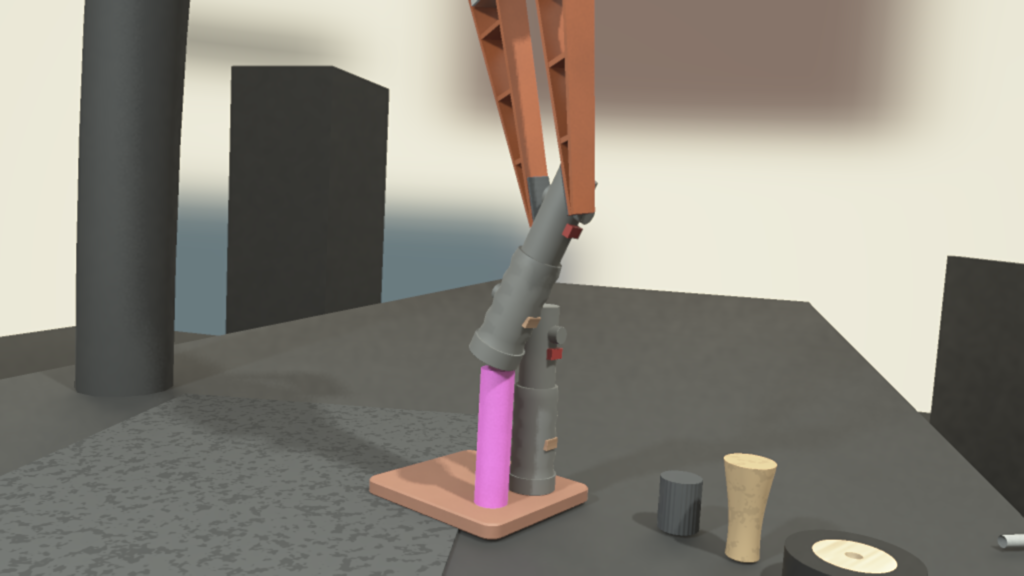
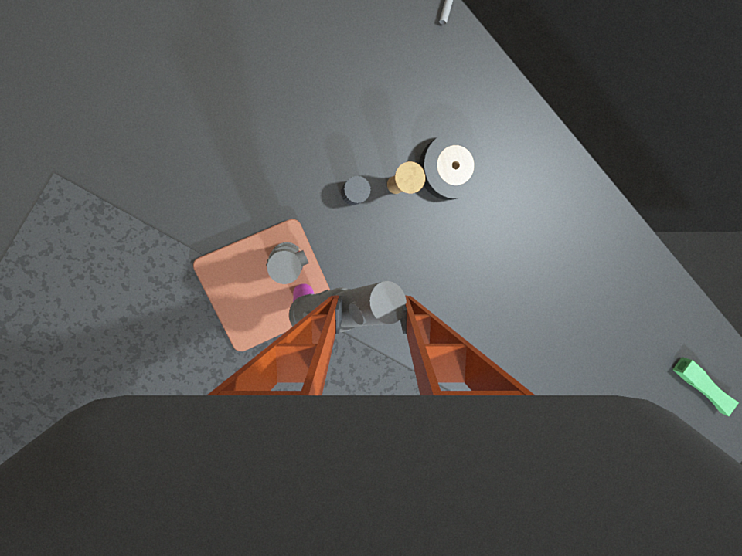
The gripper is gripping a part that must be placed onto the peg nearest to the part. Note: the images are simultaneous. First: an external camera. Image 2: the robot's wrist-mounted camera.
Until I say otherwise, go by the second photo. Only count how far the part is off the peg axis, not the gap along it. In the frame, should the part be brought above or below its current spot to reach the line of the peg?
Above
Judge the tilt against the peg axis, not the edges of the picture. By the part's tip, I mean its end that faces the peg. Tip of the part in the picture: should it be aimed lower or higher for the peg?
higher
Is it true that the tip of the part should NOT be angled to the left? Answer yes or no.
yes
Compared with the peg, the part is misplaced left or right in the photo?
Right
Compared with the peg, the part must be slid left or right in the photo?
Left
